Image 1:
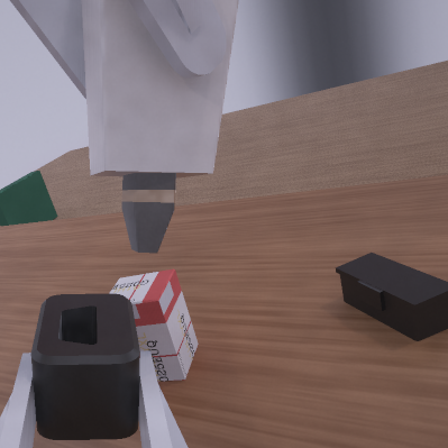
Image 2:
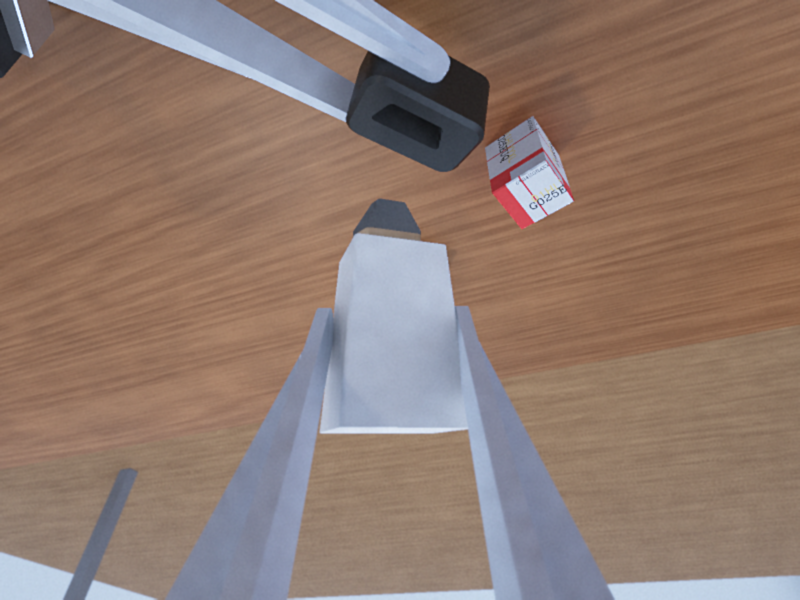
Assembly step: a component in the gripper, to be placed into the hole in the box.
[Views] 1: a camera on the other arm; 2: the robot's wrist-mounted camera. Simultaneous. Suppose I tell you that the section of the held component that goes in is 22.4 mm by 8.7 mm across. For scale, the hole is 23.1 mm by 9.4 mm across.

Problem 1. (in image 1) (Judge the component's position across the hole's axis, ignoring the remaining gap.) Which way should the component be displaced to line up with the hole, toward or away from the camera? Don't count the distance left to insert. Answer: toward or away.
toward

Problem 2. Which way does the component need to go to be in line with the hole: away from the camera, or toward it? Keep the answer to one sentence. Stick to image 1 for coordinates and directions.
It needs to go toward the camera.

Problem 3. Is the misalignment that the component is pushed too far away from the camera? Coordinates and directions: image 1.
Yes

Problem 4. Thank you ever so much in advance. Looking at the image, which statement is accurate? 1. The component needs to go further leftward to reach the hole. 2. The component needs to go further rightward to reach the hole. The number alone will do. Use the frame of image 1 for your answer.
1

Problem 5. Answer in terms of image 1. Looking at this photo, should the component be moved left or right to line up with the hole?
It should be moved left.

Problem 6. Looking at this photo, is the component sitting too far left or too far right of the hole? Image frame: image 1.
It's sitting too far right.

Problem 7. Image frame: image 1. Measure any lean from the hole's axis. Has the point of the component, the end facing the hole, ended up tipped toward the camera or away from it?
Toward the camera

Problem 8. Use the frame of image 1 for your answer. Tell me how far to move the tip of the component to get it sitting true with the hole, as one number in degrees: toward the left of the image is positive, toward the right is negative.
-2°

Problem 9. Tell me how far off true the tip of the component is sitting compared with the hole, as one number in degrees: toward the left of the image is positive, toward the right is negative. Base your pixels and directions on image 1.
2°

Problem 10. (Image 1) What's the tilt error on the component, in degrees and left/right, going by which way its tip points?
2° left
